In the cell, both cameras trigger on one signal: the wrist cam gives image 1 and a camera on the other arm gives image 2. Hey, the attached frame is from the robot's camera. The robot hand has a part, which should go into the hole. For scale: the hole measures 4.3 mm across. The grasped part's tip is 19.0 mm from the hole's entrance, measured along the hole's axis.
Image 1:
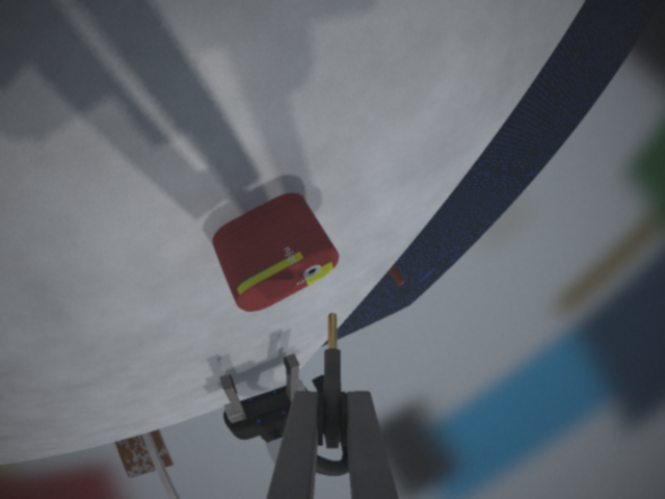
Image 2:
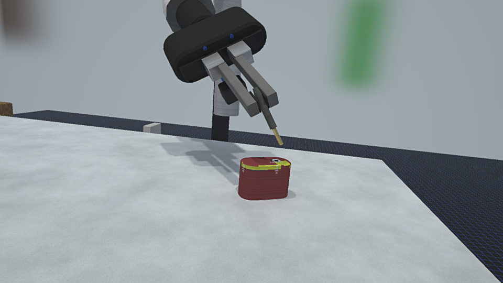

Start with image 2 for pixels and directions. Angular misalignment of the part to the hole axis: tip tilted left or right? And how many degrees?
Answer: Right, 30°

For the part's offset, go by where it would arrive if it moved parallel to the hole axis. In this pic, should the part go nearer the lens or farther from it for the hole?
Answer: Farther

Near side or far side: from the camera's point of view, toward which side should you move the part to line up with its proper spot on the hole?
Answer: Far side
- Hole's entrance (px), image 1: (312, 271)
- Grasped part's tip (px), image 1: (332, 313)
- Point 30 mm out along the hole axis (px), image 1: (345, 328)
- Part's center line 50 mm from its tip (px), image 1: (332, 425)
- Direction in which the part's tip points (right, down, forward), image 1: [0.00, -0.79, 0.62]
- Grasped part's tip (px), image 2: (281, 144)
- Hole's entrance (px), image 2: (276, 160)
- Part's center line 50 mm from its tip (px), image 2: (259, 97)
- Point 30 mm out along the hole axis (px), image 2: (279, 131)
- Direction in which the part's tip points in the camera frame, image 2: [0.43, 0.89, 0.16]
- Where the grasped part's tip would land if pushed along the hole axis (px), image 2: (279, 163)
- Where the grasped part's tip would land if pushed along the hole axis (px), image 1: (313, 280)
